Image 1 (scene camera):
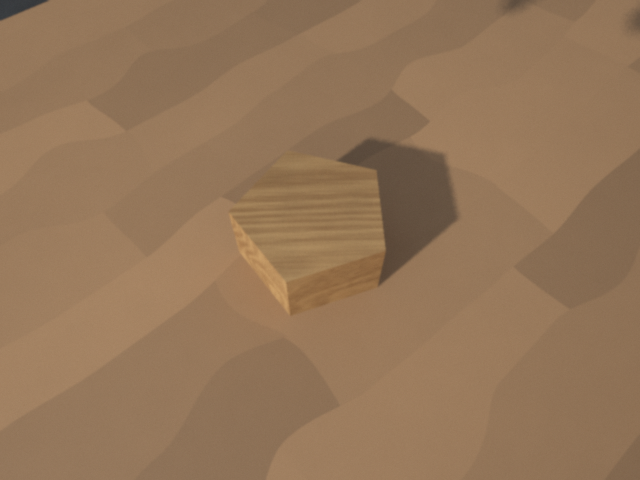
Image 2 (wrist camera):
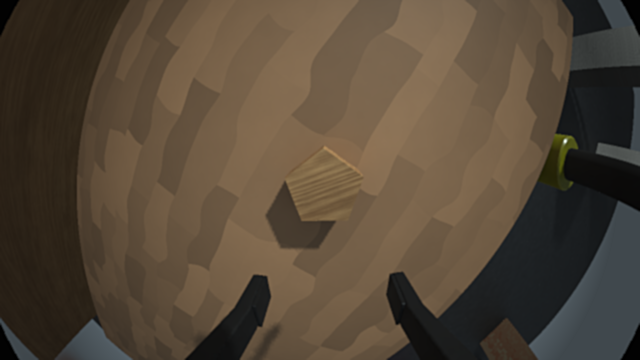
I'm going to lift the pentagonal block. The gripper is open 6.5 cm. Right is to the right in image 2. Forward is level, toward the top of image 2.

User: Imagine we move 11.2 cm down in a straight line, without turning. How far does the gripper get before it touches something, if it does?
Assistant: All the way
